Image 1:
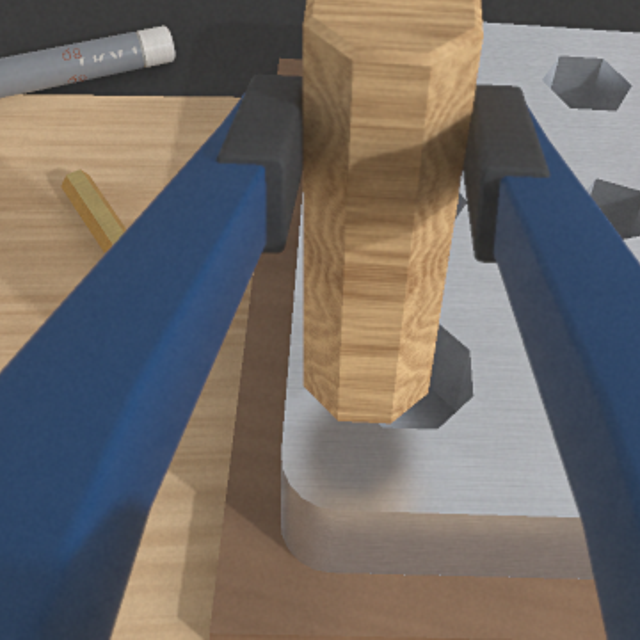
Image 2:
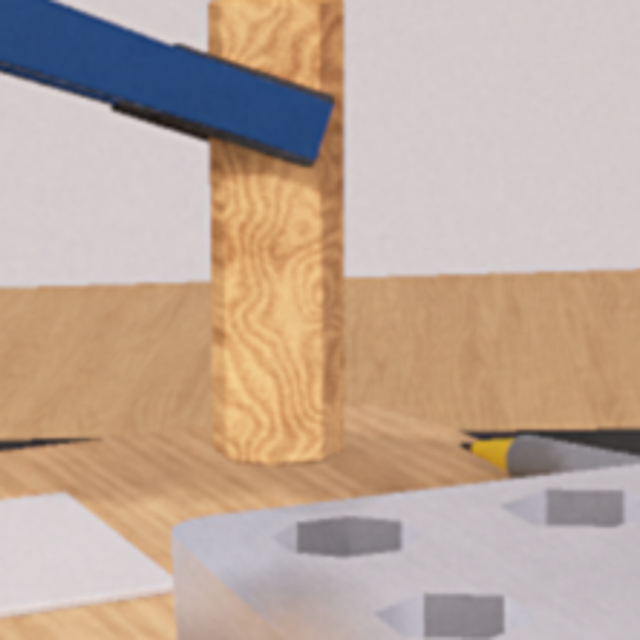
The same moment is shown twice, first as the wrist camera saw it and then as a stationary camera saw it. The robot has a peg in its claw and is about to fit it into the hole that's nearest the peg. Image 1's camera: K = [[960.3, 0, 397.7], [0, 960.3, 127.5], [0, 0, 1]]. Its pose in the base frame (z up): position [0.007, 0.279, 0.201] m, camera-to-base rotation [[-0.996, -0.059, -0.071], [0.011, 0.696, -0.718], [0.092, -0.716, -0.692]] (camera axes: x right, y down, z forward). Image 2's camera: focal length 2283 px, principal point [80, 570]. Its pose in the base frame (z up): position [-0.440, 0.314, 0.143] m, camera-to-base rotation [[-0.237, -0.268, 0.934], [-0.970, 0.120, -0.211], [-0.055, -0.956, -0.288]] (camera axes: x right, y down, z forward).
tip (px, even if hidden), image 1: [366, 370]
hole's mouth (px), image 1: [409, 370]
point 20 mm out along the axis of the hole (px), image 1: [418, 319]
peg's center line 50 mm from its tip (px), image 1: [379, 203]
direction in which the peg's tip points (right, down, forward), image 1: [-0.07, 0.74, 0.67]
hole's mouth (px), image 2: [346, 536]
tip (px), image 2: [278, 454]
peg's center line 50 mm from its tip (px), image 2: [277, 210]
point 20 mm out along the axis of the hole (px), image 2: [344, 441]
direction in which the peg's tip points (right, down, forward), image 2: [0.03, 0.97, 0.26]
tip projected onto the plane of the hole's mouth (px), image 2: [281, 529]
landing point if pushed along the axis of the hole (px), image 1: [361, 410]

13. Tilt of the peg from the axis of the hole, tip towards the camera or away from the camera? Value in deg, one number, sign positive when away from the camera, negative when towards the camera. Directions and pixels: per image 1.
-2

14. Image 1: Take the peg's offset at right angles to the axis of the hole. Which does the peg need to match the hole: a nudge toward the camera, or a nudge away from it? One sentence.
It needs a nudge away from the camera.

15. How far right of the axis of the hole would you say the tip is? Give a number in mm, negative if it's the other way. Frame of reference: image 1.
-9.0

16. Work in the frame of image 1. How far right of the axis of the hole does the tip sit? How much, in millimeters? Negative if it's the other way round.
-9.0

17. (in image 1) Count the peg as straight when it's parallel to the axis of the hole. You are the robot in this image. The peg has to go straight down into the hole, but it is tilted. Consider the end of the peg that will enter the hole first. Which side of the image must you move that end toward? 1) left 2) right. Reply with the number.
1

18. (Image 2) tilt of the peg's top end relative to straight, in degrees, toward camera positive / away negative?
-2°

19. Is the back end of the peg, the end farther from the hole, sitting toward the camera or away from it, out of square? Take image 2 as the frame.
Away from it
